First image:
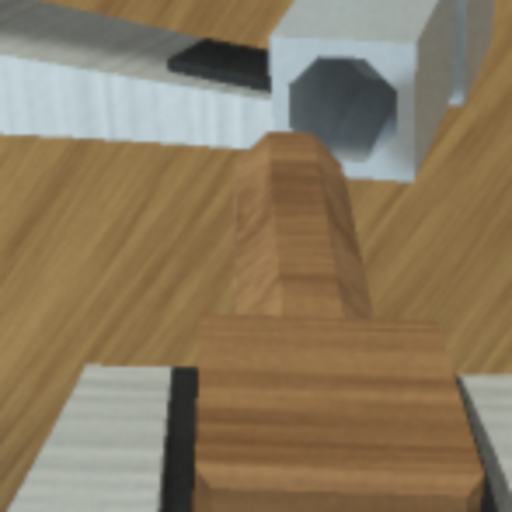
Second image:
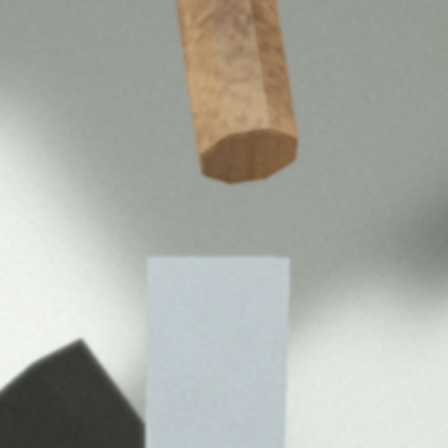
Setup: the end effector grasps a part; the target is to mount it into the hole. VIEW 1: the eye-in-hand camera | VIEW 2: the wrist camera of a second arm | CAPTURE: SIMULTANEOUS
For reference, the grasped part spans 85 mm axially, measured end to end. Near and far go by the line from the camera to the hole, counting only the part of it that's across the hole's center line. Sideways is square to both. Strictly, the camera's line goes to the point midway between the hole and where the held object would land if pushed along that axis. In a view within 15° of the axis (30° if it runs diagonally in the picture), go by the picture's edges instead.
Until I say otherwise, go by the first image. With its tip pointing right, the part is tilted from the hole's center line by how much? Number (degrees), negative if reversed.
-11
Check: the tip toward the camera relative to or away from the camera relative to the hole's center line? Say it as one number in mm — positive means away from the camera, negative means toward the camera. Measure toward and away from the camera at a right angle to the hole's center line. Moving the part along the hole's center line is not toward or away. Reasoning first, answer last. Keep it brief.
The first image: tip at [287, 182], hole at [342, 110]
The second image: tip at [249, 160], hole at [213, 265]
Let g be the gap along the axis, d the offset away from the first image's camera, and s the offset to the right in the first image
s ≈ -1.2 mm
In the first image it looks 9.6 mm out along the axis: 0.44 g + 0.9 d + 0.01 s = 9.6
In the second image it looks 11.9 mm out along the axis: 0.99 g + 0.05 d - 0.1 s = 11.9
Solving: g = 11.6 mm, d = 5.0 mm
Final answer: +5.0
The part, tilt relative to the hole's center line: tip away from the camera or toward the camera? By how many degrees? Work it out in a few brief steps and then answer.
Tip at [287, 182]
50 mm back along its center line: [307, 370]
If it were straight, that would be at [140, 433]
The difference has a component of 119.8 px toward the camera
At about 9.52 px/mm, that's 119.8 / 9.52 = 12.6 mm
Its tail end leans asin(12.6 / 50) = 15° that way, so its tip points away from the camera
Final answer: Away, 15°
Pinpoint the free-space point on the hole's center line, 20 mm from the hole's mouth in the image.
[299, 186]
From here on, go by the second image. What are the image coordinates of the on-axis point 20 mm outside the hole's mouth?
[215, 93]
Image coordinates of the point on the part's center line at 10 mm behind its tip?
[237, 81]
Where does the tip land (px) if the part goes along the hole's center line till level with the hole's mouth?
[247, 262]
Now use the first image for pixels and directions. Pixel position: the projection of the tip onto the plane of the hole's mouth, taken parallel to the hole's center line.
[313, 139]
